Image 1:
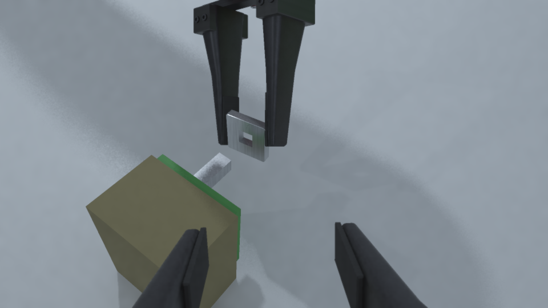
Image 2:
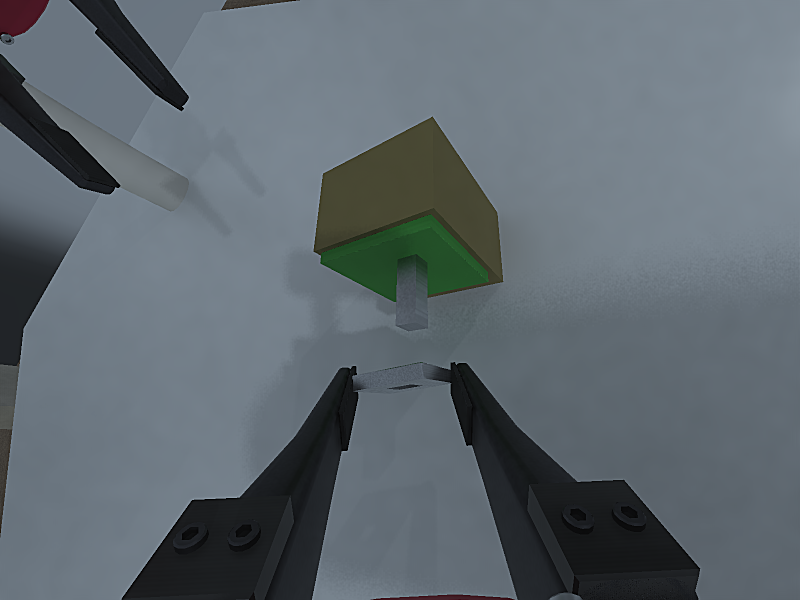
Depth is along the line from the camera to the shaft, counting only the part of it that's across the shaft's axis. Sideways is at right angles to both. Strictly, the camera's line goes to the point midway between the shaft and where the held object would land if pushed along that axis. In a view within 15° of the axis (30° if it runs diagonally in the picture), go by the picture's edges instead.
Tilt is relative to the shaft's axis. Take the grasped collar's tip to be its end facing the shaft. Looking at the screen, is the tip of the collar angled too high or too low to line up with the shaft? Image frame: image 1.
Too low

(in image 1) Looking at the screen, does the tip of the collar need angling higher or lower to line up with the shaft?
Higher

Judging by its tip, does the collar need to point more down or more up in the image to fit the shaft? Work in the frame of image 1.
up

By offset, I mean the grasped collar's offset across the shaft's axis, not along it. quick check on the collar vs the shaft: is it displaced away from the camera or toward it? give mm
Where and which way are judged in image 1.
toward the camera, 5 mm

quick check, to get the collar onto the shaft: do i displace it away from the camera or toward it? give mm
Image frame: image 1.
away from the camera, 5 mm

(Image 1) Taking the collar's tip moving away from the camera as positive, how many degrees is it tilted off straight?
-7°

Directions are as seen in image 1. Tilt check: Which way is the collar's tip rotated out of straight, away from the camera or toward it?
The tip is rotated 7° toward the camera.

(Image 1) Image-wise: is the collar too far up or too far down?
Too far up

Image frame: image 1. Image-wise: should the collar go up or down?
Down
